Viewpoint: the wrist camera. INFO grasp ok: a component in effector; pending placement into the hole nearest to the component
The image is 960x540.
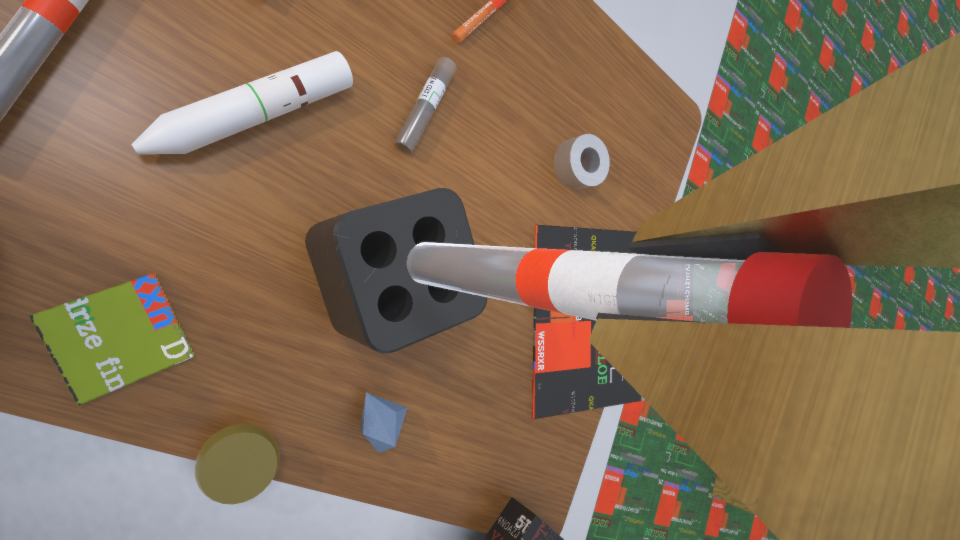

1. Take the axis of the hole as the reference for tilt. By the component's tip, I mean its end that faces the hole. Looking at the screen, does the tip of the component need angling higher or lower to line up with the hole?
Lower

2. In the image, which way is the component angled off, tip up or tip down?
Tip up

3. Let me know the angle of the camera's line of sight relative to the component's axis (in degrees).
27.6°

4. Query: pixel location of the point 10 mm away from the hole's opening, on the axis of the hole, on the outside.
(387,249)

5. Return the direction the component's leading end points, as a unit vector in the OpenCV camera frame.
[-0.56, -0.07, 0.83]

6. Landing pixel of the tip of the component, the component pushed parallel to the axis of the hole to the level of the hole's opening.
(379,263)

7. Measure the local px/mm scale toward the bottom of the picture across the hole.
2.7

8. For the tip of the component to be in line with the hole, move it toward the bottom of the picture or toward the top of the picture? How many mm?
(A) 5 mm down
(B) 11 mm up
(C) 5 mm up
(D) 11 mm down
C

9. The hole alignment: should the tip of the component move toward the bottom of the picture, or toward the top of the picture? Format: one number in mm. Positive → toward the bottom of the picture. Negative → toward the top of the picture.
-5

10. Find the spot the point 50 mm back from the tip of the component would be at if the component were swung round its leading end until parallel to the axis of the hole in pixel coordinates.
(518,262)

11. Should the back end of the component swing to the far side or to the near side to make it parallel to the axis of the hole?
Near side

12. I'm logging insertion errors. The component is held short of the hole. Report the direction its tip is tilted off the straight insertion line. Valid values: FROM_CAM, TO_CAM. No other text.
TO_CAM

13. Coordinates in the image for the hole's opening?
(378,249)

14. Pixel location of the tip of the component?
(424,262)

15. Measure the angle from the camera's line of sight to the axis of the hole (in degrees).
18.2°

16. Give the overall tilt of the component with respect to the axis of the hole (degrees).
5.5°
